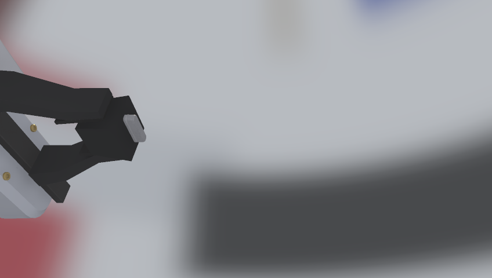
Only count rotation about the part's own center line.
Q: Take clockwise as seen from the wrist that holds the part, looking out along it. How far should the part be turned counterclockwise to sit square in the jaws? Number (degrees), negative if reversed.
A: -0.1
